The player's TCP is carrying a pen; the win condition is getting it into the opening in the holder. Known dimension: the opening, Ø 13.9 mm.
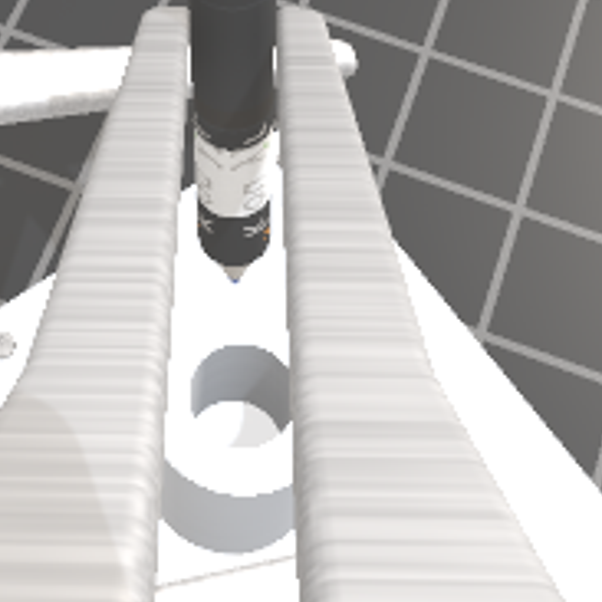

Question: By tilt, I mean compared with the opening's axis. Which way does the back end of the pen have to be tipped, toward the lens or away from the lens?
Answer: Toward the lens
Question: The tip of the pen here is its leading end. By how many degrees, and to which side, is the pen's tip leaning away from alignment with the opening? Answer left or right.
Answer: 4 degrees, right
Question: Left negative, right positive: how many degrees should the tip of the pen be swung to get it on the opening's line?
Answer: -4°
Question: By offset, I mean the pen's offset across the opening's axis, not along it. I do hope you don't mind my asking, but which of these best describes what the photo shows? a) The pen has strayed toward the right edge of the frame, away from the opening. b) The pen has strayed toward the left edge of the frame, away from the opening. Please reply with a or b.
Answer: b
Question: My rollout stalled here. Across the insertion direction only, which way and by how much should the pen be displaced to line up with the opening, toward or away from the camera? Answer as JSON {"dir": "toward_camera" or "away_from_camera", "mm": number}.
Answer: {"dir": "toward_camera", "mm": 14}
